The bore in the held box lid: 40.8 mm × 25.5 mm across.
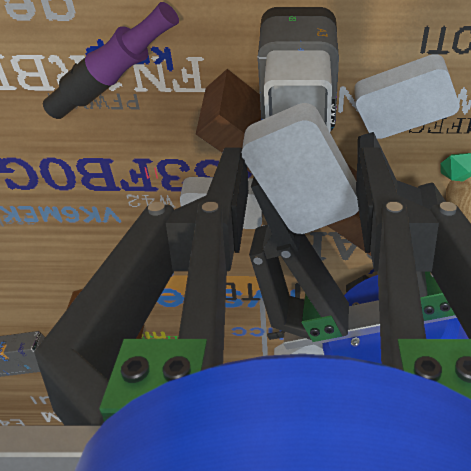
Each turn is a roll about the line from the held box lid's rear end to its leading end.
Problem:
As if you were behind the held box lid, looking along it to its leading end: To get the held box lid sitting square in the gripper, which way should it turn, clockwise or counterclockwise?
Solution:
clockwise
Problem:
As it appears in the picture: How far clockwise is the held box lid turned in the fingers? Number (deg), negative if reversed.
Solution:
-26
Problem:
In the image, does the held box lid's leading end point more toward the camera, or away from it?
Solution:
away
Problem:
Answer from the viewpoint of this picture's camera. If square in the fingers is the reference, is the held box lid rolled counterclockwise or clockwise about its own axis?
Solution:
counterclockwise
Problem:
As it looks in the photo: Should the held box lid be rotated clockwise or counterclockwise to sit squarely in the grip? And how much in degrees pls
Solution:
26° clockwise
